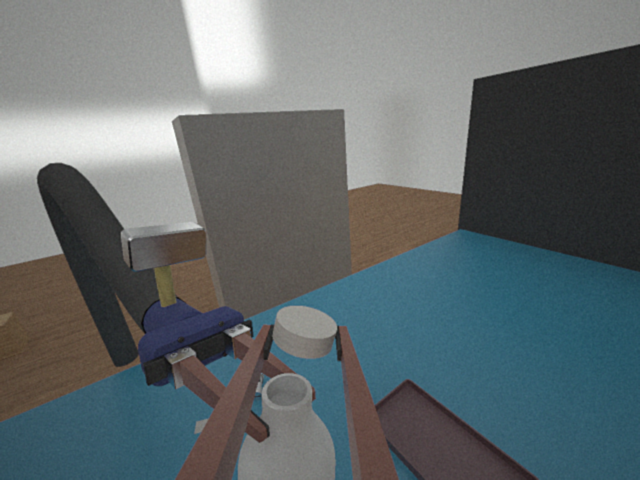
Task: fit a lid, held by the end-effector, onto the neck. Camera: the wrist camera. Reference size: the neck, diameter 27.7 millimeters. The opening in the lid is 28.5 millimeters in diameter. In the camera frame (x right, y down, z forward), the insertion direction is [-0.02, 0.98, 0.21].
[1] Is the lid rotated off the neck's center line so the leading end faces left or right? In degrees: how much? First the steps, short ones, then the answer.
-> Leading end at (302,339)
10 mm back along its center line: (306,322)
If it were straight, that would be at (302,322)
The difference has a component of 4.0 px right
At about 1.87 px/mm, that's 4.0 / 1.87 = 2.1 mm
Its rear end leans asin(2.1 / 10) = 12° that way, so its leading end points left
Final answer: Left, 12°
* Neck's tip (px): (287,389)
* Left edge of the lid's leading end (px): (272,334)
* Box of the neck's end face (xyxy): [263, 373, 310, 409]
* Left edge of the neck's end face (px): (263,390)
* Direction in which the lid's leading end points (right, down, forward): [-0.23, 0.95, 0.19]
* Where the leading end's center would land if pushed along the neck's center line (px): (302,387)
